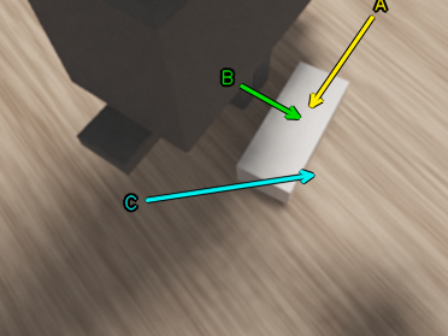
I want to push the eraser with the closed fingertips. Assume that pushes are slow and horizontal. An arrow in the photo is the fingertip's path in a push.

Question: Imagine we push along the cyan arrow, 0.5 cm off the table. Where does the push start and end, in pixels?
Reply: From (147, 200) to (311, 175)

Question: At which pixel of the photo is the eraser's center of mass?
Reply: (294, 129)

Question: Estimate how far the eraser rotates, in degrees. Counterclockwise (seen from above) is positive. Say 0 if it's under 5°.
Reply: 40
